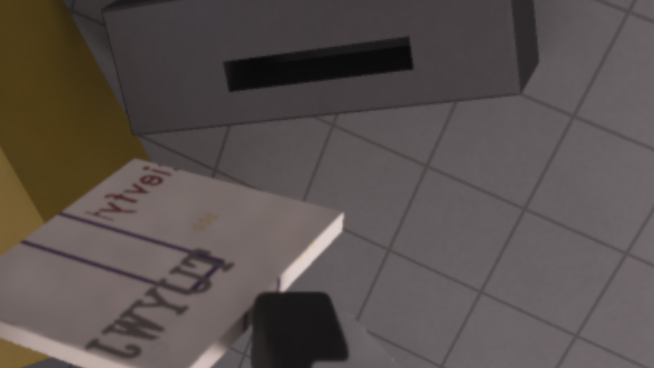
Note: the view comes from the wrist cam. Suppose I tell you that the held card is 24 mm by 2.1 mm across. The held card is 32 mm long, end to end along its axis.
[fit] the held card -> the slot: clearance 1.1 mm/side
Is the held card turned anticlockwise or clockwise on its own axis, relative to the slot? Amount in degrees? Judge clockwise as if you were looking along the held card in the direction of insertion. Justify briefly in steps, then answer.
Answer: Across its leading end, its midline runs from (136, 166) to (343, 220)
Matched to the slot, that would run from (140, 194) to (342, 190)
So it's rolled about 15° clockwise
So: Clockwise, 15 deg

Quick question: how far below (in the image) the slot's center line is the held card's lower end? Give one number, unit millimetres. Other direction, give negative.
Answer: -1.6

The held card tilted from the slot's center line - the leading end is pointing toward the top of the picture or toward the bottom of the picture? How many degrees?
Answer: Up, 3 deg

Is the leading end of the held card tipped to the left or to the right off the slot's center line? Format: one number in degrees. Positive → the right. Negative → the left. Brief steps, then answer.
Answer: Leading end at (235, 192)
30 mm back along its center line: (66, 336)
If it were straight, that would be at (103, 330)
The difference has a component of 39.3 px to the left
At about 10.9 px/mm, that's 39.3 / 10.9 = 3.6 mm
Its tail end leans asin(3.6 / 30) = 7° that way, so its leading end points to the right
So: 7
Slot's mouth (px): (314, 65)
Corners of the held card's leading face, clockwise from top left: (135, 157), (344, 211), (342, 230), (136, 175)
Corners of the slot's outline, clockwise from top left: (222, 61), (409, 36), (413, 69), (229, 92)
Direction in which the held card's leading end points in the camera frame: [0.55, -0.50, 0.67]
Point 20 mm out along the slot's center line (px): (263, 114)
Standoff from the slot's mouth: 45.5 mm
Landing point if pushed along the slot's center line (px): (361, 60)
